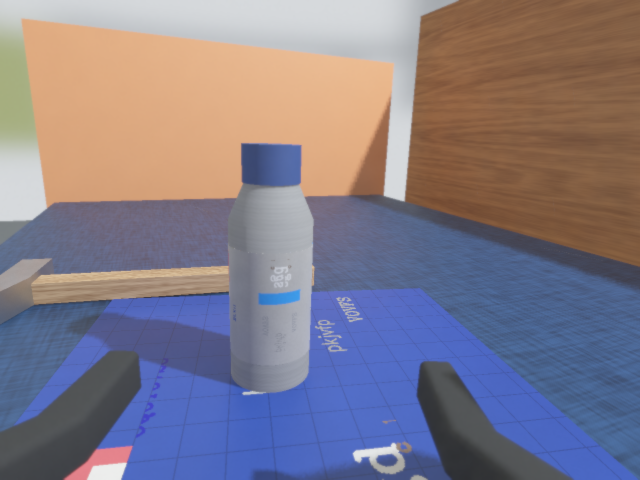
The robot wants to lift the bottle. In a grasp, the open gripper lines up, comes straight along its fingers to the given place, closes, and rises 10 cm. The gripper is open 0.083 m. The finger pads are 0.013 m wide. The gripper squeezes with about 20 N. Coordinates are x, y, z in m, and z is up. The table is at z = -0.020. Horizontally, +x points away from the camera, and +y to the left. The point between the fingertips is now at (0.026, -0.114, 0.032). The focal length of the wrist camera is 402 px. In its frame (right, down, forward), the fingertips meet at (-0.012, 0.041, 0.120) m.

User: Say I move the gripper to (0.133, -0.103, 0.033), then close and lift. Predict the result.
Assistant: It's held firmly, and lifts cleanly.

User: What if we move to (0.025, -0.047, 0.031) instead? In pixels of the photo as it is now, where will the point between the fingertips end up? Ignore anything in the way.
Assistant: (49, 373)

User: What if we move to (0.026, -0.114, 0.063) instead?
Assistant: (280, 278)
